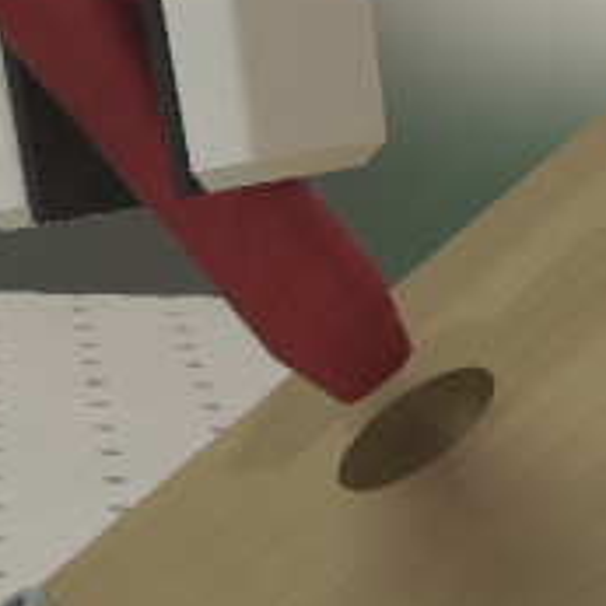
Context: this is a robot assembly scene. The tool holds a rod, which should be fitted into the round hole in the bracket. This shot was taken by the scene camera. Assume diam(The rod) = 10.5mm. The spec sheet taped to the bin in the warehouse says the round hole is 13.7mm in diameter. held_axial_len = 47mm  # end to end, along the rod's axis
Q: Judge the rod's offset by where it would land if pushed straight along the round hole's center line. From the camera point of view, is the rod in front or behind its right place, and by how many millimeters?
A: Behind, 8 mm
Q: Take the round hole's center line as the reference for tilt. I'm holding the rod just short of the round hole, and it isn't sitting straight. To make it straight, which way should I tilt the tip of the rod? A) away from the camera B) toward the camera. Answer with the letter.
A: A
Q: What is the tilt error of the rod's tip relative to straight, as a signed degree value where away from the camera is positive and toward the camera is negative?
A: -7°
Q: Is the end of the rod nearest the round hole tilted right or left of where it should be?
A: right
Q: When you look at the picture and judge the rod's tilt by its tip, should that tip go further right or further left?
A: The tip should go further left.
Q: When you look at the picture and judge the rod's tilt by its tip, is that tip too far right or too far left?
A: The tip is too far right.
